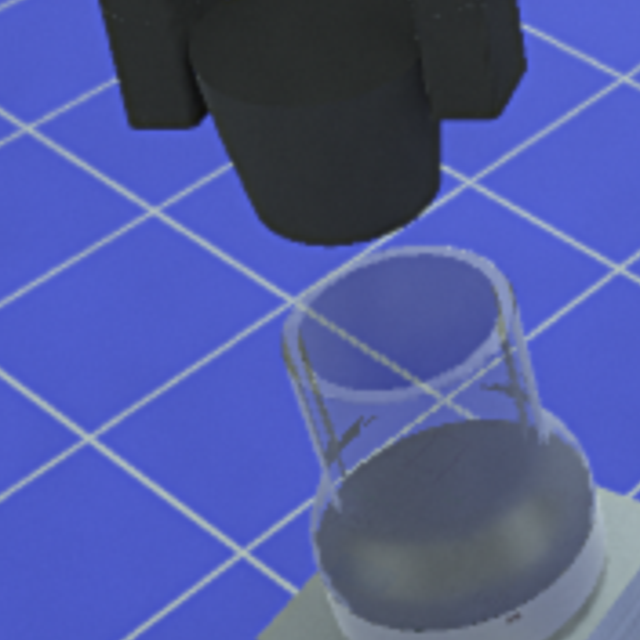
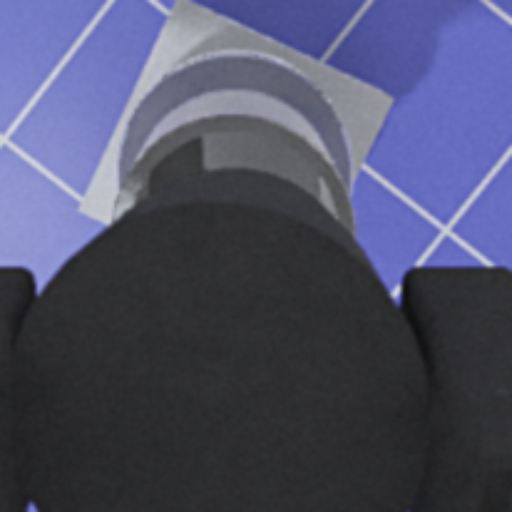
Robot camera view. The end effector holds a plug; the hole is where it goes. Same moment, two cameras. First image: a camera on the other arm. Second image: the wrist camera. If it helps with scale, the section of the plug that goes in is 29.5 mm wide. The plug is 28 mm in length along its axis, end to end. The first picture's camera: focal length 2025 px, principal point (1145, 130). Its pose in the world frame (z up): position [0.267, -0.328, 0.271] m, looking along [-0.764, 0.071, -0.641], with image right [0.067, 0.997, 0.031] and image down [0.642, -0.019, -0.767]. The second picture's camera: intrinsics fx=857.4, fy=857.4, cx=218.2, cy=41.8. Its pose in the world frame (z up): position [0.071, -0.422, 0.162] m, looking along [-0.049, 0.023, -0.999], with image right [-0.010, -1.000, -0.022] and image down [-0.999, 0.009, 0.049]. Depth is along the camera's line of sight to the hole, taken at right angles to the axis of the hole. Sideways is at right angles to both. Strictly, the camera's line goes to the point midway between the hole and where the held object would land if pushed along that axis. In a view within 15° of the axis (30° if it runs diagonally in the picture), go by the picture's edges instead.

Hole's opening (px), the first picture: (399, 319)
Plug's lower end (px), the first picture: (348, 184)
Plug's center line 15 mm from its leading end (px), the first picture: (330, 105)
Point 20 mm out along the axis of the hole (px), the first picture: (371, 225)
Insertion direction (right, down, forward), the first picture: [-0.03, 0.77, 0.64]
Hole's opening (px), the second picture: (233, 236)
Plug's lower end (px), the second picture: (235, 289)
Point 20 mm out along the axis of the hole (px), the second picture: (232, 283)
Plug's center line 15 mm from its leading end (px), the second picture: (226, 345)
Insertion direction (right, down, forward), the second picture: [0.02, -0.05, 1.00]
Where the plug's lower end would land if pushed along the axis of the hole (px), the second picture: (236, 216)
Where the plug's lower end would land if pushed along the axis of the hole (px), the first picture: (392, 333)

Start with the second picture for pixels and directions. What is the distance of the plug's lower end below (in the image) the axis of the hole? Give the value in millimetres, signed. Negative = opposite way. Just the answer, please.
-2.9

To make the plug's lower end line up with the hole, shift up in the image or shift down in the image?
Down

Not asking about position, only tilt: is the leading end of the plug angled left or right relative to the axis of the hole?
Right

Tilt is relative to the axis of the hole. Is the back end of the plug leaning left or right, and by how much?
Left, 3.0°

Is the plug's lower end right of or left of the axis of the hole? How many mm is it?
Right, 0.4 mm
